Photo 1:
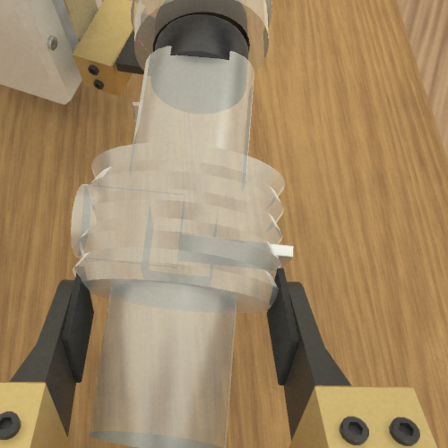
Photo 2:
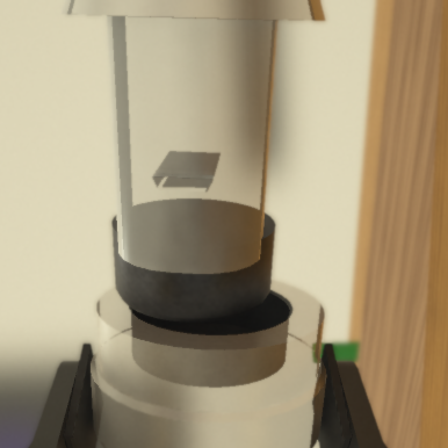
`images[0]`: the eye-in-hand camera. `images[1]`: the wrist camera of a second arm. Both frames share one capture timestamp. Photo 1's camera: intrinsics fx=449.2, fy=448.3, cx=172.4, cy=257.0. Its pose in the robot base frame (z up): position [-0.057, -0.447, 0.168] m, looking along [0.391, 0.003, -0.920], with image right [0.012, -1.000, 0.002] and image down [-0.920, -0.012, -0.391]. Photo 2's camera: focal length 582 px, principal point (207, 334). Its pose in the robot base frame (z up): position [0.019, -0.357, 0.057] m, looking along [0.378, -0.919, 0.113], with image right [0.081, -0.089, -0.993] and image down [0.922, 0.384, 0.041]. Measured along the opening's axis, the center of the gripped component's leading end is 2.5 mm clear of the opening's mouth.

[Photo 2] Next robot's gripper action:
Swing the gripped component's back end 5.7 degrees to the far side, pivoting on its tip. Shift the gripped component 3.2 mm right. Then push it straight in.
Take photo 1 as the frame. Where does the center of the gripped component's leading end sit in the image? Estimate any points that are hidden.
(202, 50)
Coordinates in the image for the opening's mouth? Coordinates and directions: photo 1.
(200, 50)
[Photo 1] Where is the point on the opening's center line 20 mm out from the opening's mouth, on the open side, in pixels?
(201, 108)
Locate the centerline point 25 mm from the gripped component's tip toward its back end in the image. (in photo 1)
(193, 124)
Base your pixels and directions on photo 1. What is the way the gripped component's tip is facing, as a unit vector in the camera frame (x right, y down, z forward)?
[0.11, -0.95, 0.28]
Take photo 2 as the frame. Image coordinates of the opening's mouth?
(210, 303)
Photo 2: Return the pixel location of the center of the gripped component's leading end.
(193, 288)
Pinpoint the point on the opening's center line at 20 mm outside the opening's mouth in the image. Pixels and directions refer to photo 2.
(214, 189)
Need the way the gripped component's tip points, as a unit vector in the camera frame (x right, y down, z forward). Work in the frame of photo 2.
[-0.02, 0.88, 0.48]
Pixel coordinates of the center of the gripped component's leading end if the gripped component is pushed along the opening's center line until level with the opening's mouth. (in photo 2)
(192, 302)
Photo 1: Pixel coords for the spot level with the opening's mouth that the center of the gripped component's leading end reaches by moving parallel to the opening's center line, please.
(202, 43)
